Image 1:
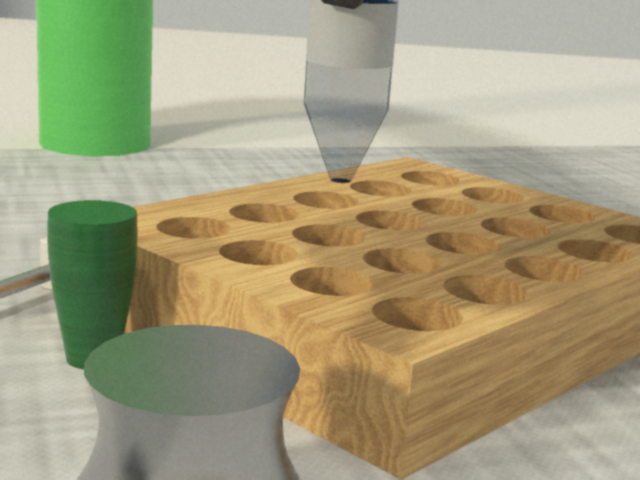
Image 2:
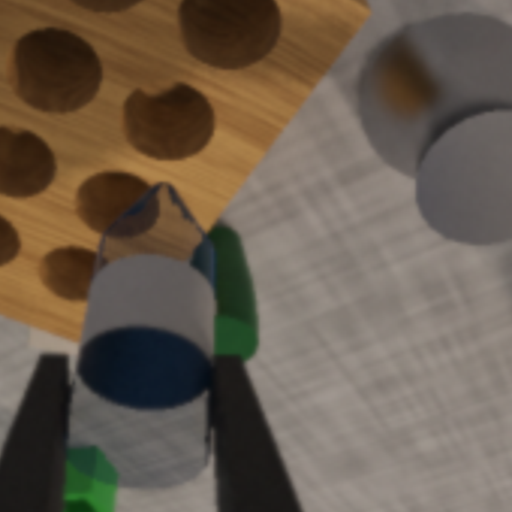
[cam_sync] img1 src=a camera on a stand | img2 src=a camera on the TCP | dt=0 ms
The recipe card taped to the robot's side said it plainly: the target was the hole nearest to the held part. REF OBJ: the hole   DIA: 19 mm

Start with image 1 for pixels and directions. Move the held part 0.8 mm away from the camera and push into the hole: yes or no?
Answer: Yes. It's already straight, so go ahead.
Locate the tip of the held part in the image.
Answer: (340, 180)
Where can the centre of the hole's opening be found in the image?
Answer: (332, 280)
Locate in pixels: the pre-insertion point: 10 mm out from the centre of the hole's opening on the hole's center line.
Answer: (335, 238)
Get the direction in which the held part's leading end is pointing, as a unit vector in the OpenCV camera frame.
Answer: [-0.06, 0.95, 0.30]
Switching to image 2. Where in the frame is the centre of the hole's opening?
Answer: (167, 122)
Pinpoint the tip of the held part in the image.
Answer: (163, 192)
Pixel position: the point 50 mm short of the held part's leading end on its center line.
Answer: (136, 446)
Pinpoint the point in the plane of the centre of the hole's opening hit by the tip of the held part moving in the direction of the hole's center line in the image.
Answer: (171, 120)
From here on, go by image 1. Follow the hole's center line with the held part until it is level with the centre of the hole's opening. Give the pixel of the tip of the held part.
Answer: (333, 282)
